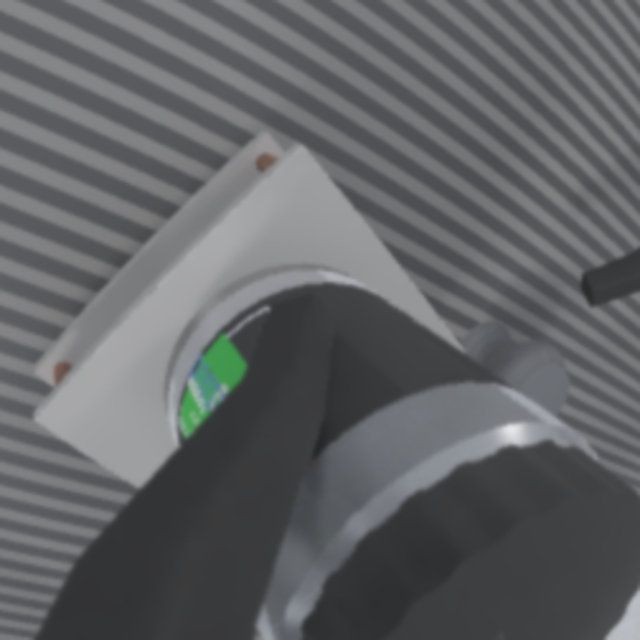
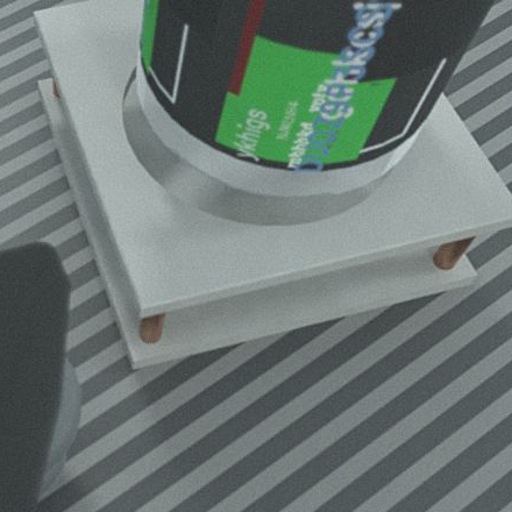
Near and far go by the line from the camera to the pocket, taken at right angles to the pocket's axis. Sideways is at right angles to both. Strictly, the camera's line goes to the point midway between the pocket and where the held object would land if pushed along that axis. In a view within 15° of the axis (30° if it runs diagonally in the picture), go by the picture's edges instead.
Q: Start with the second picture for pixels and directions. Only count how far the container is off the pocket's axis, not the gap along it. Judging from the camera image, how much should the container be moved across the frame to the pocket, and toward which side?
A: 1.9 mm toward the left

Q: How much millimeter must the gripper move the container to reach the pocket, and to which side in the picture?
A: 1.9 mm to the left

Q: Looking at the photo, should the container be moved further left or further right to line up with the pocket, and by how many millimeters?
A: Further left, 1.9 mm

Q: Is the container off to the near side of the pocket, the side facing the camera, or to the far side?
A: far

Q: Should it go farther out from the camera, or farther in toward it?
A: Farther in toward the camera, 0.9 mm.

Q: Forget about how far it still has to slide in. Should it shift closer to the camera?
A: Yes
